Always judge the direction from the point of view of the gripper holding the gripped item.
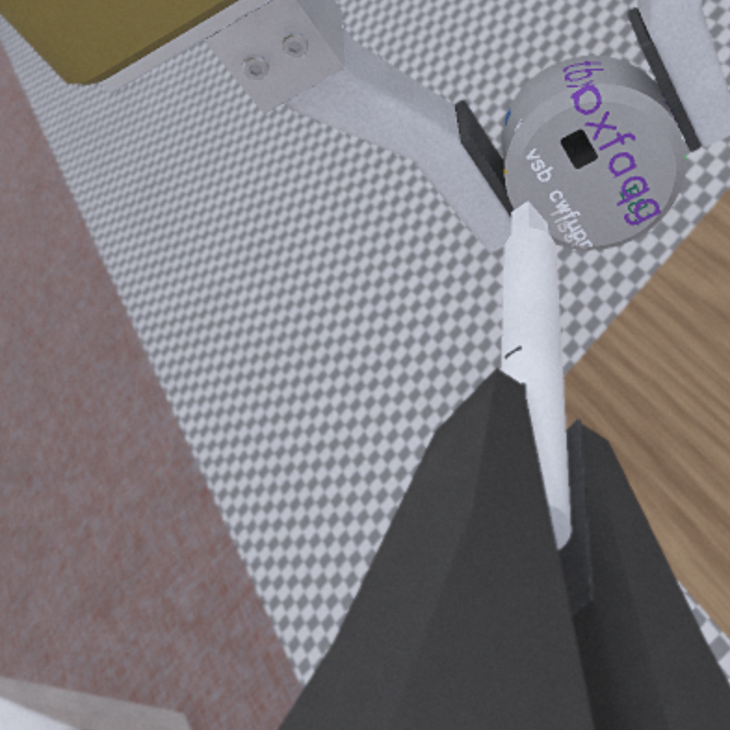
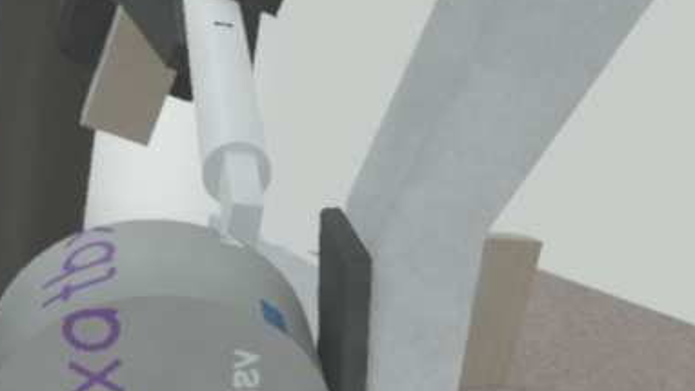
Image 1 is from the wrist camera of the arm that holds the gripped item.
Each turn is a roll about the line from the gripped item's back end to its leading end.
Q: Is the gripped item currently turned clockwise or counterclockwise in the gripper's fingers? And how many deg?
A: 13° clockwise
